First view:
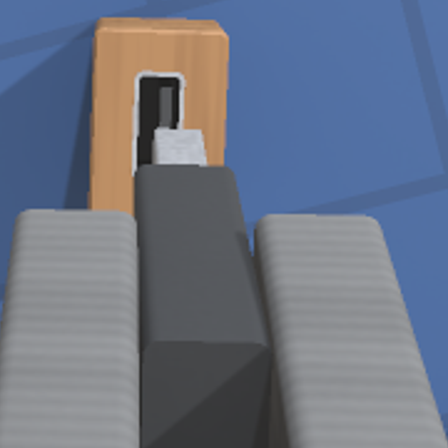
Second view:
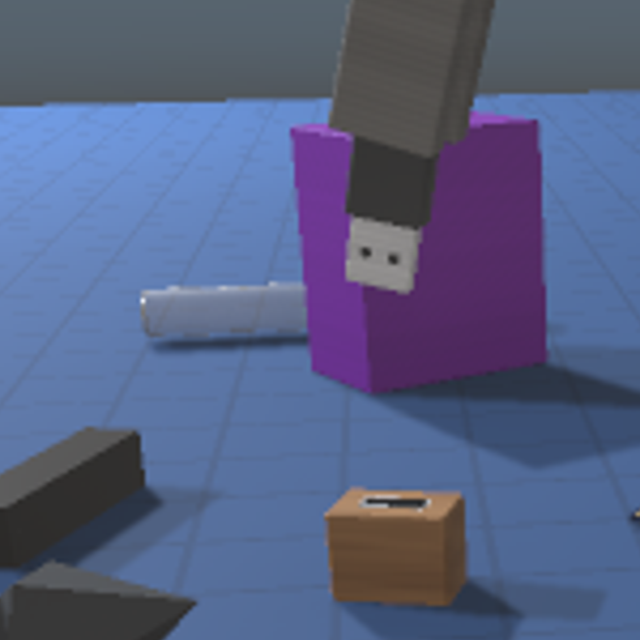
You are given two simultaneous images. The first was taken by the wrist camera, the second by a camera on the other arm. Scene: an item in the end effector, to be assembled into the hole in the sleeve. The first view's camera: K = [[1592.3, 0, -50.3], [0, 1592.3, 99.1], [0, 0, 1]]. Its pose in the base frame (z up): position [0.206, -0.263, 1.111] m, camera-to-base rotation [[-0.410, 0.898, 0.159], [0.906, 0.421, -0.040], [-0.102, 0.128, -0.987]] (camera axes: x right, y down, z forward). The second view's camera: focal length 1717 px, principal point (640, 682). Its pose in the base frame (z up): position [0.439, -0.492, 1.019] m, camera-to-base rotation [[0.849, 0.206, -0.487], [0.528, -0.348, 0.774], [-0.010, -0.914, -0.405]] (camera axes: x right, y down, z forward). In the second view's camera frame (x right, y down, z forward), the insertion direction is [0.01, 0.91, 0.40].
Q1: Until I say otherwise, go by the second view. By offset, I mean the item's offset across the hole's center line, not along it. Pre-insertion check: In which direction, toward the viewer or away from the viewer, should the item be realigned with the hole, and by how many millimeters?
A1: Toward the viewer, 0.7 mm
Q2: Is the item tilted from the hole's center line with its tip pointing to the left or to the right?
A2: Left
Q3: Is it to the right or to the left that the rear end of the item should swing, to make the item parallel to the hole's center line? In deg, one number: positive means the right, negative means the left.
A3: -11
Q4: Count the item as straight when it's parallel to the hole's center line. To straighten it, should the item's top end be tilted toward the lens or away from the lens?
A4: Away from the lens, 3 degrees.
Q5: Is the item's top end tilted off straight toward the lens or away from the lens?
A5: Toward the lens, 3 degrees.
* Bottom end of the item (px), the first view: (176, 186)
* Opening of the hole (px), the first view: (158, 127)
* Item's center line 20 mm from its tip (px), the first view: (186, 275)
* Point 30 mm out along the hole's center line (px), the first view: (165, 169)
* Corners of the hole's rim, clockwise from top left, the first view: (139, 75), (180, 77), (176, 177), (136, 176)
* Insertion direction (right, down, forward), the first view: [0.10, -0.13, 0.99]
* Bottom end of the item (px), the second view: (378, 284)
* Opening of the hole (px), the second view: (395, 503)
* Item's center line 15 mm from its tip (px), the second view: (389, 202)
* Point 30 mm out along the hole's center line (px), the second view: (384, 349)
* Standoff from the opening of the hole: 42.0 mm
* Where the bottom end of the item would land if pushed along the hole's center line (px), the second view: (394, 502)
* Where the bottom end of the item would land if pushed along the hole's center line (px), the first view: (163, 124)
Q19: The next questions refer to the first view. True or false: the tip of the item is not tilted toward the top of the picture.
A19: False
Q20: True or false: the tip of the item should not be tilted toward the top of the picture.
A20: True
